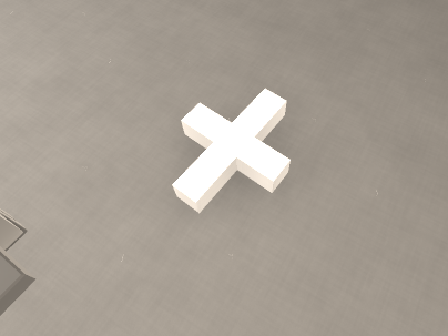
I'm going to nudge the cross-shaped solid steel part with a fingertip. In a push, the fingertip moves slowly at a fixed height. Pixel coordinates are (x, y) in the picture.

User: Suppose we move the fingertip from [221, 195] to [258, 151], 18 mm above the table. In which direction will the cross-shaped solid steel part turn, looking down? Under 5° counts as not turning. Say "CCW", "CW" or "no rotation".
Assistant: CCW
